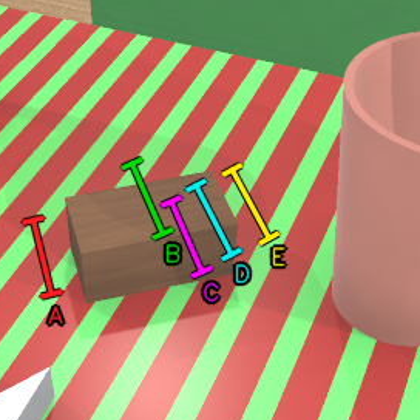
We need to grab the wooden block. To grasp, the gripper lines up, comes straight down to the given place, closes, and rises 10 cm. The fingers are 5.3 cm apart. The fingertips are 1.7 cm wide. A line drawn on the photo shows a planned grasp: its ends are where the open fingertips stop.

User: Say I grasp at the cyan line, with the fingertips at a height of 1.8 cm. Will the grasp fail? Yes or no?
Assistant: No
